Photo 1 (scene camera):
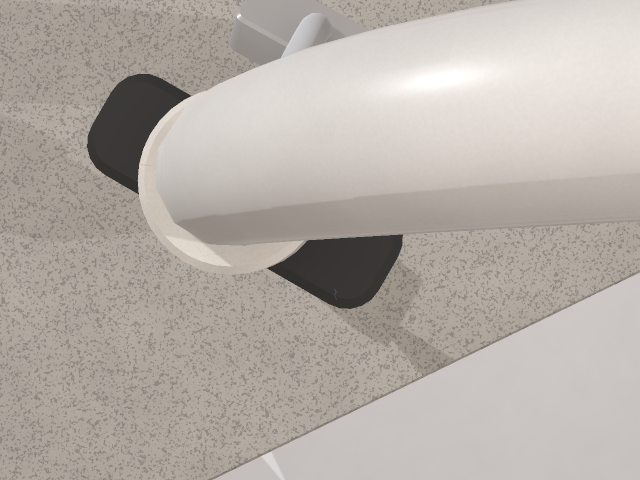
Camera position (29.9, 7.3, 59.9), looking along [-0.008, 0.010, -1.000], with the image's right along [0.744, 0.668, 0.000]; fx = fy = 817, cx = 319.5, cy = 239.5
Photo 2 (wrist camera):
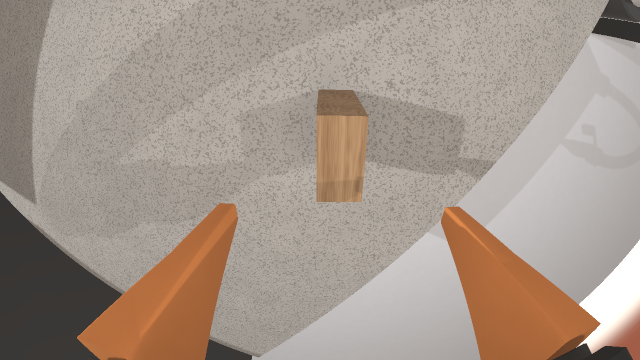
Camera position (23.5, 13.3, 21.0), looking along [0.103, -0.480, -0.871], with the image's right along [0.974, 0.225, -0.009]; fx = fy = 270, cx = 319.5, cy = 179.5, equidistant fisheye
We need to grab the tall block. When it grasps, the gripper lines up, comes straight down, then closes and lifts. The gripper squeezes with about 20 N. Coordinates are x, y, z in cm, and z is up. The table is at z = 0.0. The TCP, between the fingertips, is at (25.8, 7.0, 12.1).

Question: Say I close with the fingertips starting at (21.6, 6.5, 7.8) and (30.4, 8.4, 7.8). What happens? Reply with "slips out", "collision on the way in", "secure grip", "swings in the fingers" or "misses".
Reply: misses
